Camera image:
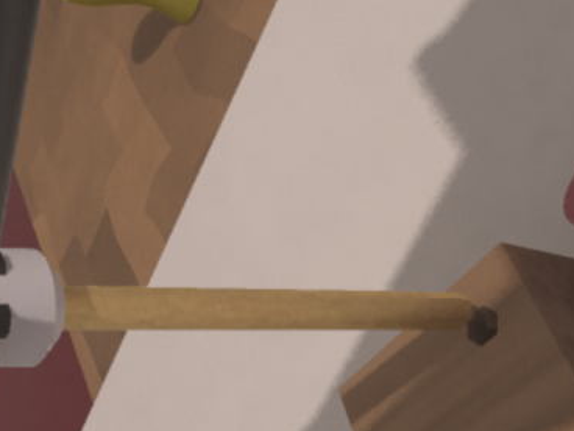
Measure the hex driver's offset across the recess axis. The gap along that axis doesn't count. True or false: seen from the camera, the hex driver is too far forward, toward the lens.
False
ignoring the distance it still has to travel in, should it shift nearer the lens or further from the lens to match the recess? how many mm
nearer the lens, 2 mm
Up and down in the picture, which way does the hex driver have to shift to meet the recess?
Down
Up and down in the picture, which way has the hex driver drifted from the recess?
Up
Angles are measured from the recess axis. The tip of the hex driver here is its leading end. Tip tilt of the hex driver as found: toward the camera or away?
As found, the tip is tilted 7° away from the camera.
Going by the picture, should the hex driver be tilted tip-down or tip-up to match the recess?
tip-down
